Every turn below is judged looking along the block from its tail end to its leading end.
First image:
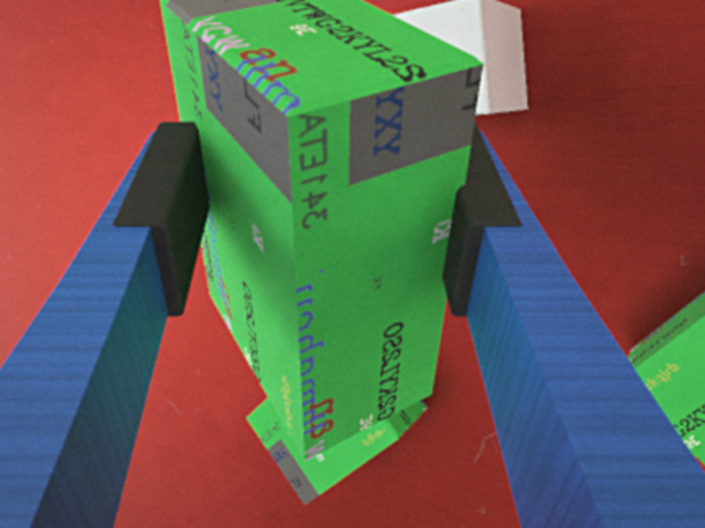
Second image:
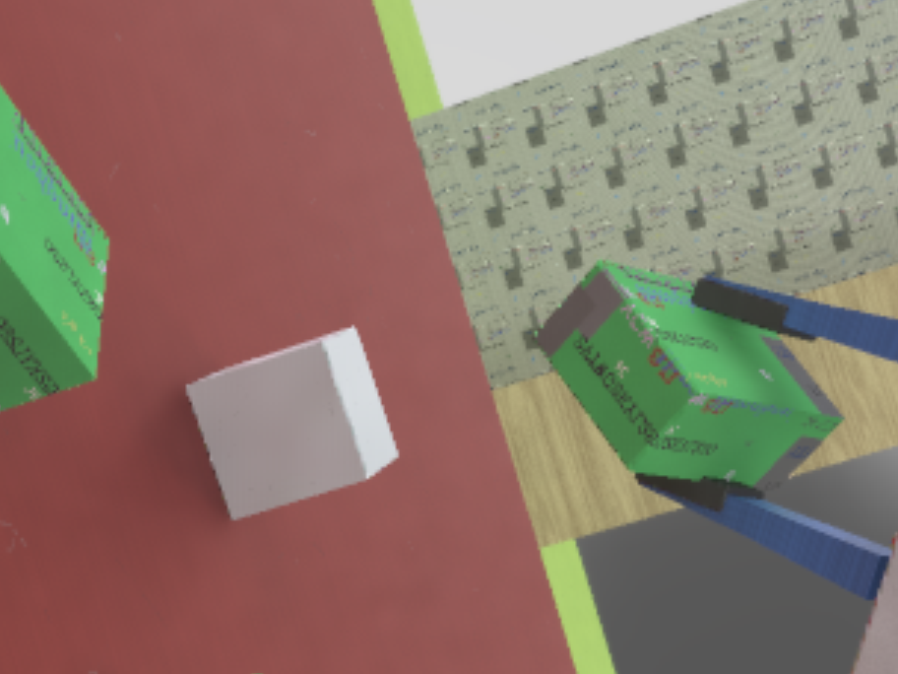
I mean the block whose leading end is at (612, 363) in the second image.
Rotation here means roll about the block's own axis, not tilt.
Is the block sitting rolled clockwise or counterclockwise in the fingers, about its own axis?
counterclockwise

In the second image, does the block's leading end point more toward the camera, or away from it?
toward
